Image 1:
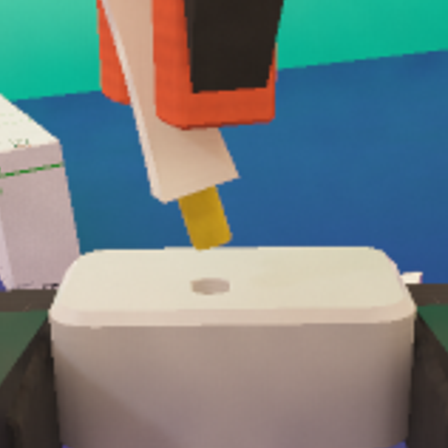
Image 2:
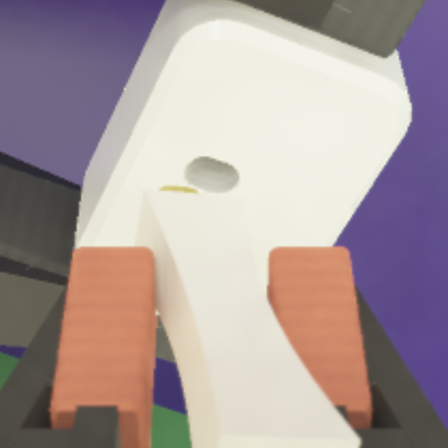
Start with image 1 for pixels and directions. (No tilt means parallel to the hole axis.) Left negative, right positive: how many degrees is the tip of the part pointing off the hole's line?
16°

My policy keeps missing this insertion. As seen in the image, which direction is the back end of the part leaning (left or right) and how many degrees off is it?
Left, 16 degrees

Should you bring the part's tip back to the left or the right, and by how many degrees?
The left, 16°

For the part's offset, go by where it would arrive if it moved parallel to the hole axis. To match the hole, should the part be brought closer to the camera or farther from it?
Farther

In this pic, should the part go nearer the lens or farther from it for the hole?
Farther

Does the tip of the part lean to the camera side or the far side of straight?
It leans to the camera side, by 5°.

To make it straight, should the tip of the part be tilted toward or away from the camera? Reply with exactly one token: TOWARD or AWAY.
AWAY

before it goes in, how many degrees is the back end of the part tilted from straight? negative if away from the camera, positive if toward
-5°
